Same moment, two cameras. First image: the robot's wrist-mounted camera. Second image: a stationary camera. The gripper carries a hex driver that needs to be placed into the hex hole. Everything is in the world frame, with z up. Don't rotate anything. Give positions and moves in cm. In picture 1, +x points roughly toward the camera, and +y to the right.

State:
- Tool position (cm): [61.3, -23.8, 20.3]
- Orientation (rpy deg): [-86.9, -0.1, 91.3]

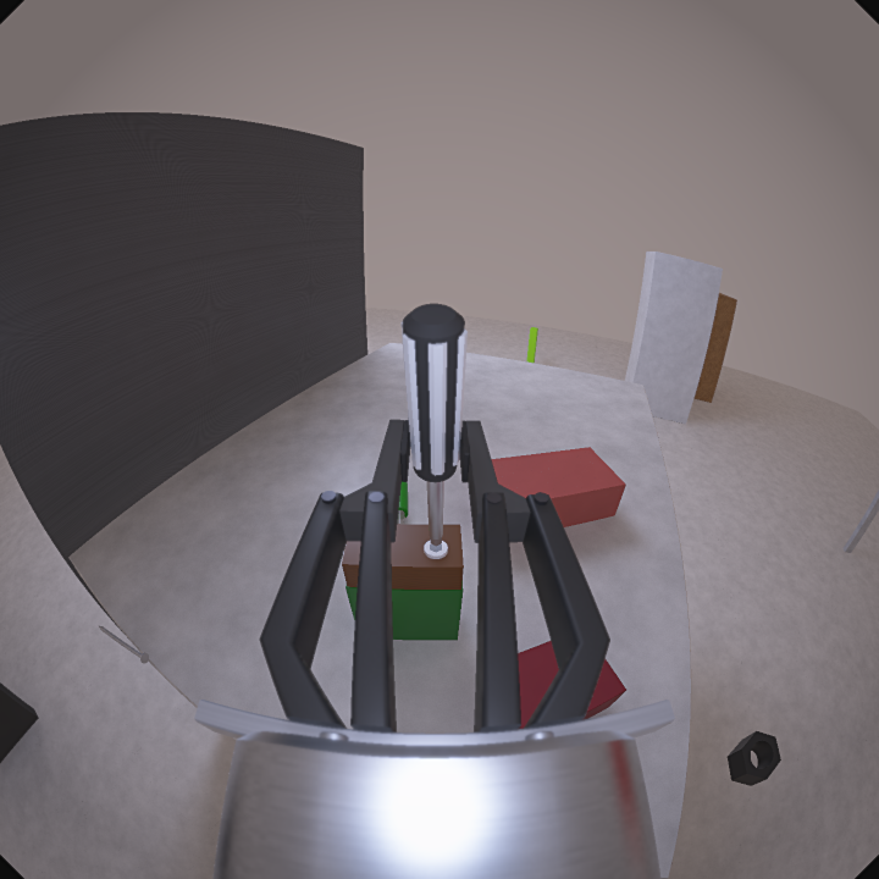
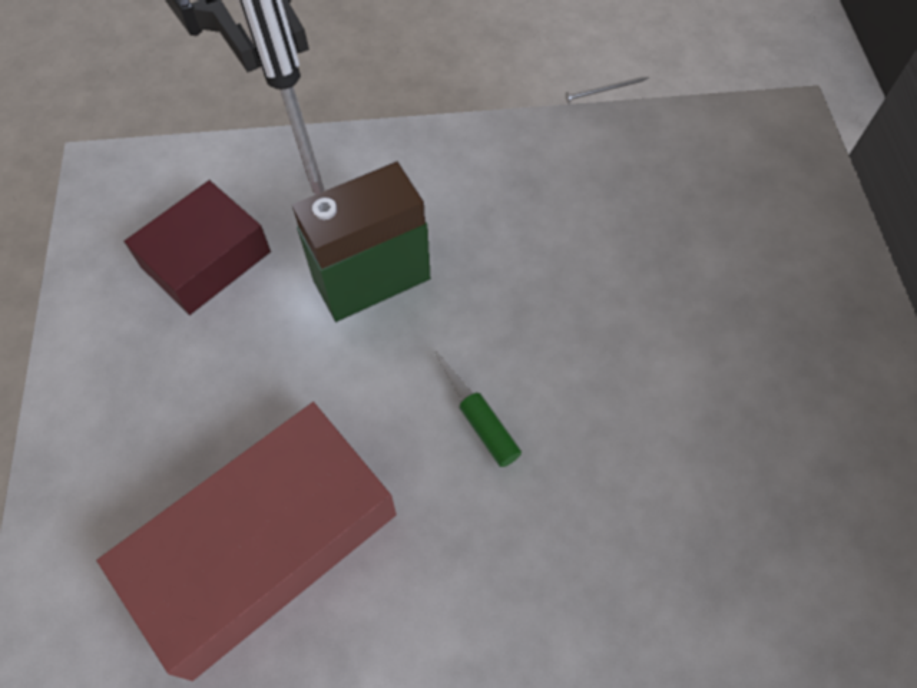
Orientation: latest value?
[-86.9, -0.1, 91.3]

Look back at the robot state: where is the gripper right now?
[61.3, -23.8, 20.3]

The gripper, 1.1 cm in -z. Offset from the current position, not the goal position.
[0.0, 0.0, -1.1]

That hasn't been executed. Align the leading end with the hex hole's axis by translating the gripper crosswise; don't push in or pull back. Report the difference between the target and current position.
[-0.5, 0.0, 0.0]
